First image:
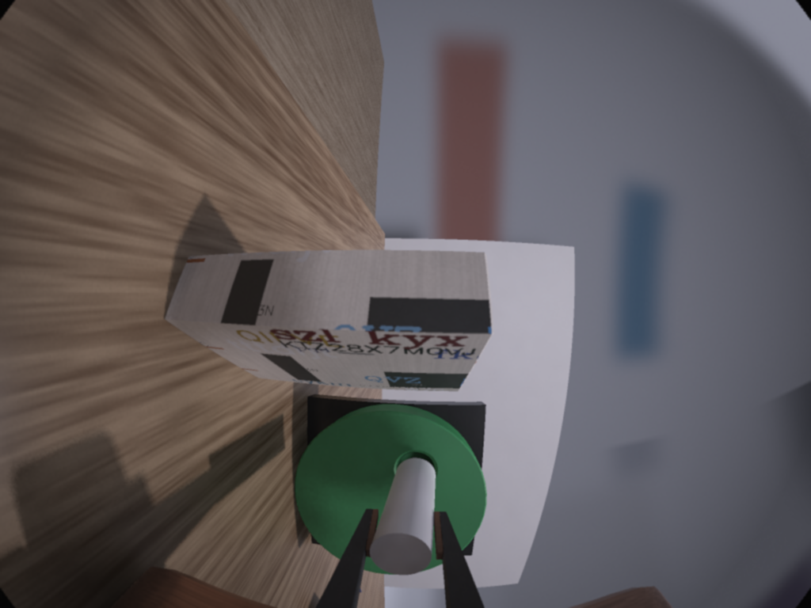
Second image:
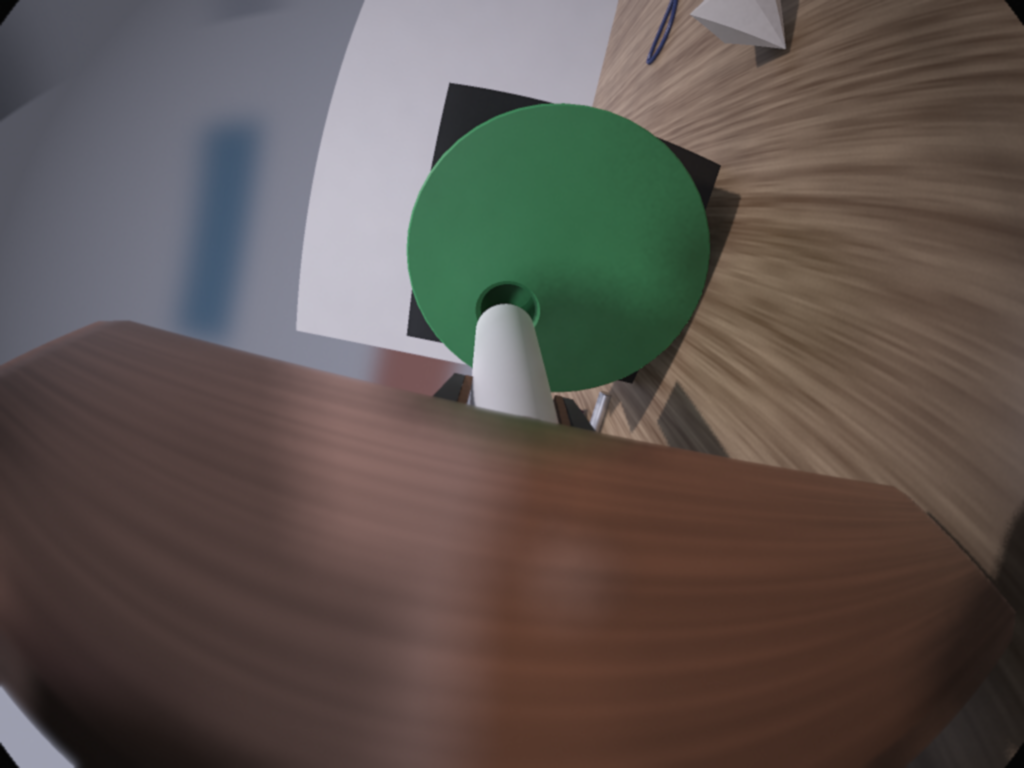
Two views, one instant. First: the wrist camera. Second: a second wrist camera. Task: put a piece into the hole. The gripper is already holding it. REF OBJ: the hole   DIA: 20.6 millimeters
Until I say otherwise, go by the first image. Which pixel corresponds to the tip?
(415, 475)
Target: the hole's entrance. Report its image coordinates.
(415, 470)
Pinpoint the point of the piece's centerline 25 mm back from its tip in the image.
(411, 499)
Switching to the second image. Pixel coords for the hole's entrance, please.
(507, 311)
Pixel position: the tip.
(505, 331)
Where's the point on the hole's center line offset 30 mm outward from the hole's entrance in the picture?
(505, 351)
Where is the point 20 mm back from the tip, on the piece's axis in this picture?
(507, 357)
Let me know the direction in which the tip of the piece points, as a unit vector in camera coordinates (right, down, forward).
[-0.05, -0.51, 0.86]
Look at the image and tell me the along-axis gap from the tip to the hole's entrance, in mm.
13 mm
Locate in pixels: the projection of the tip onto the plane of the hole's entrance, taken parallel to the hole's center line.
(506, 315)
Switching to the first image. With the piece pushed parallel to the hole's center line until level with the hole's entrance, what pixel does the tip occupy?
(416, 466)
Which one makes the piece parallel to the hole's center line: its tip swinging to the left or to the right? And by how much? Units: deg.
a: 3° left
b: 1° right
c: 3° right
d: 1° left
a
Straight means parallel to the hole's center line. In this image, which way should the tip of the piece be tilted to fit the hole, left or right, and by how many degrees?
Left, 3 degrees
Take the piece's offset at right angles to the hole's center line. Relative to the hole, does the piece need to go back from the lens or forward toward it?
Back from the lens, 2 mm.
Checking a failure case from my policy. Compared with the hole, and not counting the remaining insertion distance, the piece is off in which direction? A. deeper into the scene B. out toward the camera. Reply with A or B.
B
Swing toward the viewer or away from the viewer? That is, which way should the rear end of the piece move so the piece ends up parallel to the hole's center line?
Toward
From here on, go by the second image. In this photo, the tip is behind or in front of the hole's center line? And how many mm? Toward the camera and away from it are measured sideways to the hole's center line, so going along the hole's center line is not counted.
Behind, 2 mm
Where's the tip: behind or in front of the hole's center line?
Behind
